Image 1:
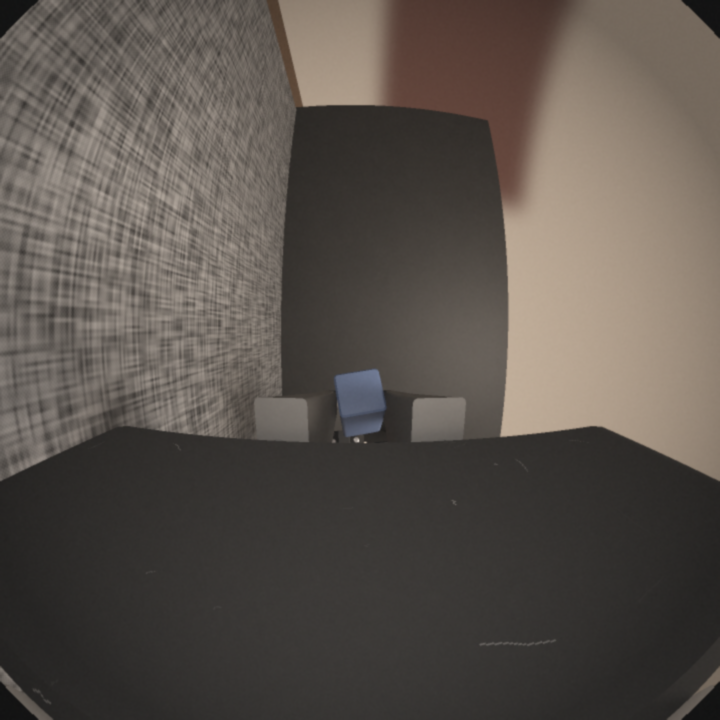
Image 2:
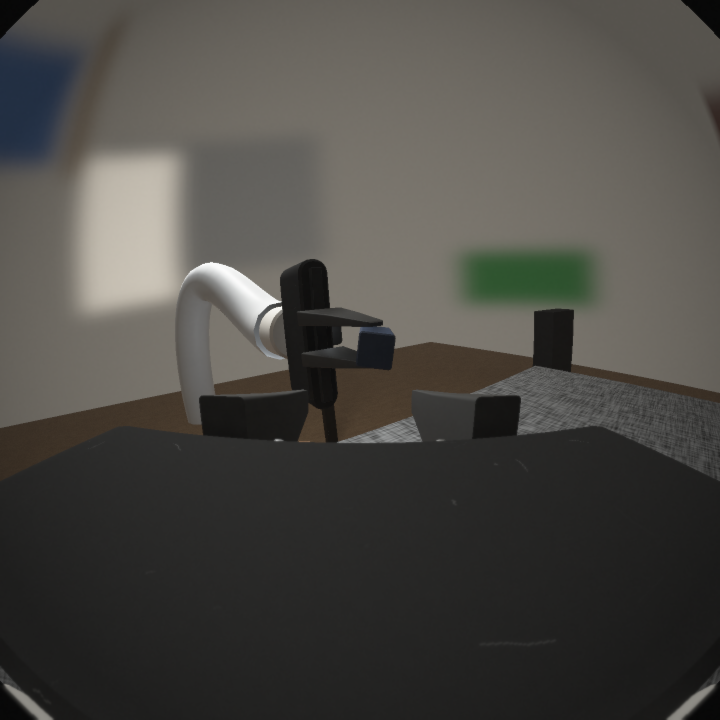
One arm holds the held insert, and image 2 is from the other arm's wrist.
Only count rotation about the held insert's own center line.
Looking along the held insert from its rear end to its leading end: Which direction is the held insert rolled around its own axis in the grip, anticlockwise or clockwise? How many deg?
Anticlockwise, 11°

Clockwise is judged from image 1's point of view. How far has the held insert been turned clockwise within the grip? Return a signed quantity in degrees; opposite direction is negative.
-11
